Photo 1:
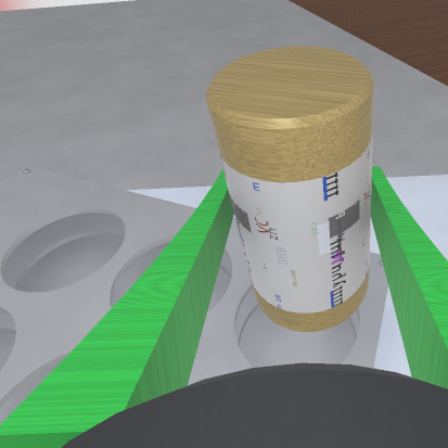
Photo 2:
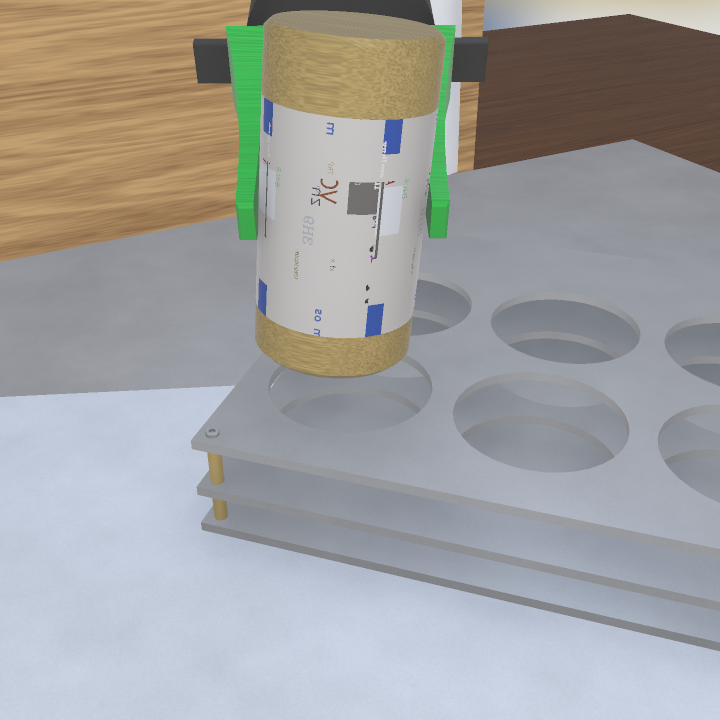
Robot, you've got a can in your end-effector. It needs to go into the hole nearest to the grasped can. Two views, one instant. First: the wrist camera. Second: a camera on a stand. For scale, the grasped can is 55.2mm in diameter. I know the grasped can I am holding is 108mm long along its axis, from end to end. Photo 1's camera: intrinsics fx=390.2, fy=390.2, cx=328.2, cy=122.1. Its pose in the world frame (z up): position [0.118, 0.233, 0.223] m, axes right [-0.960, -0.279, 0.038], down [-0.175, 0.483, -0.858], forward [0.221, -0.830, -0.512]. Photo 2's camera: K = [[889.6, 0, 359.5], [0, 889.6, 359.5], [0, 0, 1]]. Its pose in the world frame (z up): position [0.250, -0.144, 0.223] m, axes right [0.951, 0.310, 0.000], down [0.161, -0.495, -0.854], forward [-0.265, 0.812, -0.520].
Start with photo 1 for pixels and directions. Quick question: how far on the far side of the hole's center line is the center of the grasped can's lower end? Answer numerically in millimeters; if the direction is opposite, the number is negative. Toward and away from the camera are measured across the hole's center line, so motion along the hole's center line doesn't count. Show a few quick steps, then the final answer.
Photo 1: bottom at (311, 277), hole at (297, 314)
Photo 2: bottom at (331, 342), hole at (350, 384)
Let g be the gap along the axis, d the offset away from photo 1's camera, and s the offset to the right in photo 1
s ≈ 6.5 mm
In photo 1 it looks 16.1 mm out along the axis: 0.54 g + 0.84 d - 0.02 s = 16.1
In photo 2 it looks 15.1 mm out along the axis: 0.84 g - 0.54 d = 15.1
Solving: g = 21.5 mm, d = 5.5 mm
Answer: 5.5
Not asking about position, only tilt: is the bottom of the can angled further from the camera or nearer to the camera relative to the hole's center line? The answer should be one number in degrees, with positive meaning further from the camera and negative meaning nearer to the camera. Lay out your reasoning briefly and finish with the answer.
If it were straight, the can would be seen about 38° from end-on
It's seen about 35° from end-on
Its rear end leans 38 - 35 = 3° nearer to the camera, so its bottom points further from the camera
Answer: 3
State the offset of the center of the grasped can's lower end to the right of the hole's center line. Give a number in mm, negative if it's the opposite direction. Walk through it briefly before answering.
Bottom at (311, 277), hole at (297, 314)
Gap along the axis ≈ 21.5 mm
Pushed straight in, it lands at (310, 304)
Its miss has a component of 12.9 px to the right
Scale that way ≈ 1.98 px/mm
Offset = 12.9 / 1.98 = 6.5 mm
Answer: 6.5
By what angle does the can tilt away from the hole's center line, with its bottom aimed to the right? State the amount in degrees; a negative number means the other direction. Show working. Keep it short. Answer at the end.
Bottom at (311, 277)
50 mm back along its center line: (303, 203)
If it were straight, that would be at (313, 198)
The difference has a component of 10.0 px to the left
At about 2.41 px/mm, that's 10.0 / 2.41 = 4.1 mm
Its rear end leans asin(4.1 / 50) = 5° that way, so its bottom points to the right
Answer: 5
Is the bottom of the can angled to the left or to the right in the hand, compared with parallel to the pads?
right
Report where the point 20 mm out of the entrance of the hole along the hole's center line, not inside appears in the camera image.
(297, 289)
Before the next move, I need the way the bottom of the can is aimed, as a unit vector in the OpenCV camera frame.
[0.04, 0.83, 0.55]
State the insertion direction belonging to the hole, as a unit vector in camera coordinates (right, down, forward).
[-0.04, 0.86, 0.51]
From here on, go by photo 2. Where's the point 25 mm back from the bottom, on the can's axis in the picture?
(336, 278)
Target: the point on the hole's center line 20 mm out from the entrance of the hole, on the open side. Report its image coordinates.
(350, 338)
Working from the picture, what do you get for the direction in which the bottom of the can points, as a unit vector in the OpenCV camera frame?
[-0.08, 0.87, 0.48]
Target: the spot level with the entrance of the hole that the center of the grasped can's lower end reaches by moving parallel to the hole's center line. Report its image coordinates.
(332, 392)
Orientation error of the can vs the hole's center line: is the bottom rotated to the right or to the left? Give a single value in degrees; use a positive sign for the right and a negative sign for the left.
-5
